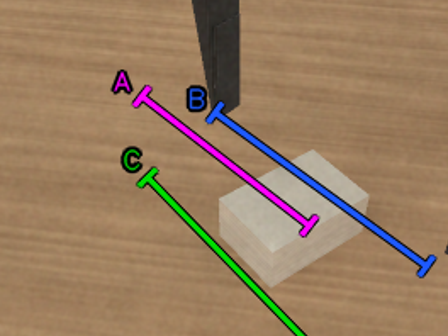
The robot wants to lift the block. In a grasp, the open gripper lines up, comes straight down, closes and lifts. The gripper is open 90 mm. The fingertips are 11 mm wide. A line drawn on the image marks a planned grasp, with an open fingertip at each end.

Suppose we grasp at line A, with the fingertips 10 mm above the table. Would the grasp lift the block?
No.
